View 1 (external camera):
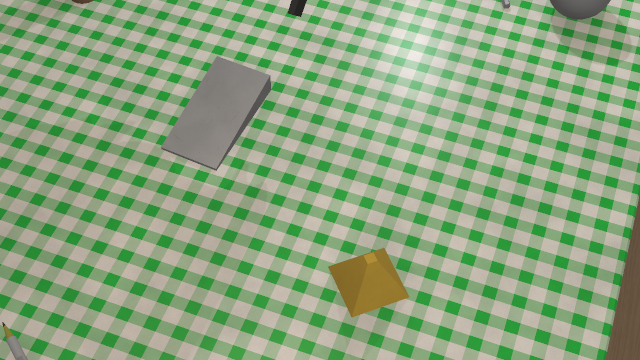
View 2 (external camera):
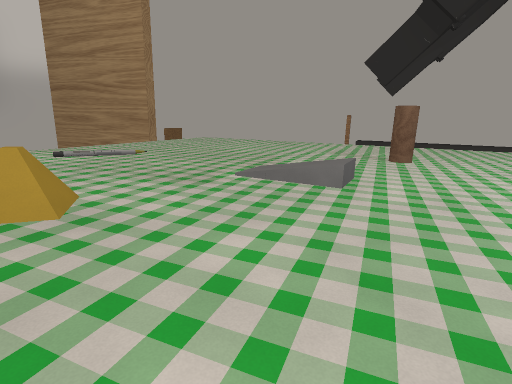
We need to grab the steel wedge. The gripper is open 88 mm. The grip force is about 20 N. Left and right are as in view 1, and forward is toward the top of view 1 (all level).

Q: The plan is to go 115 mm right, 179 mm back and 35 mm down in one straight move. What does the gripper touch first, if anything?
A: Nothing
